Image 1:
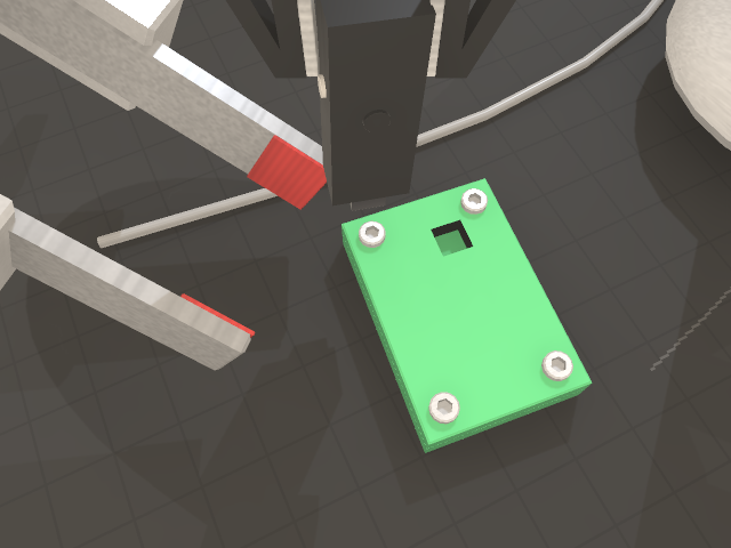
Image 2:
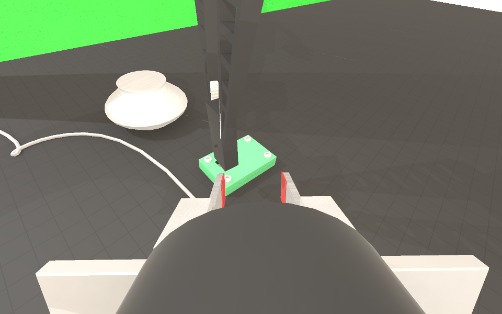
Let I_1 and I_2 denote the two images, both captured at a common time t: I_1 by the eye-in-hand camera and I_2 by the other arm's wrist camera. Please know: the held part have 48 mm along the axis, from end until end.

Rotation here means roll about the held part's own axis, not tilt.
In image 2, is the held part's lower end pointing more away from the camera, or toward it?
away

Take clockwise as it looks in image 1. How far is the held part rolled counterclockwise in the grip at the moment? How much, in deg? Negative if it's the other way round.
+13

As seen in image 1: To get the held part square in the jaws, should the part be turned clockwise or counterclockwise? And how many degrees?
13 degrees clockwise

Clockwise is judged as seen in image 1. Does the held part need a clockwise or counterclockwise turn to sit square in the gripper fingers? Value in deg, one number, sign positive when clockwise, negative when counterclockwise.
+13

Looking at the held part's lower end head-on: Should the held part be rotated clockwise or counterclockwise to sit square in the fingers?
counterclockwise
